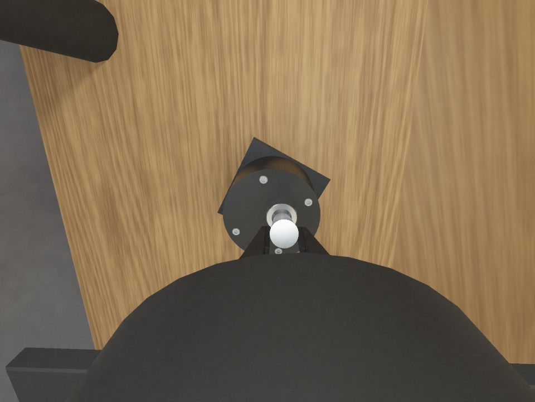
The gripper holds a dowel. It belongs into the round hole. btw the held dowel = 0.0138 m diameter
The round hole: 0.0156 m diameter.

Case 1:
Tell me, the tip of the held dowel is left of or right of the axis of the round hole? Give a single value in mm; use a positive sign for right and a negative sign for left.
0.3
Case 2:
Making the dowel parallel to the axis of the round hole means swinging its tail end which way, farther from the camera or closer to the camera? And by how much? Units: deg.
21° farther
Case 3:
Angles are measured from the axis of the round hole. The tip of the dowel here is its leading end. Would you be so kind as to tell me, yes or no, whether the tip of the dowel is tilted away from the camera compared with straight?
Yes
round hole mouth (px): (281, 218)
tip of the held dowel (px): (282, 221)
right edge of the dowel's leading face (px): (291, 221)
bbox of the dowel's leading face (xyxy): [273, 212, 291, 230]
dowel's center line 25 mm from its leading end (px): (282, 224)
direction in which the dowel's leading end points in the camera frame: [0.03, 0.00, 1.00]
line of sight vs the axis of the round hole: 25°
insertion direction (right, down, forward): [0.03, -0.36, 0.93]
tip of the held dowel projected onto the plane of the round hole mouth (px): (282, 219)
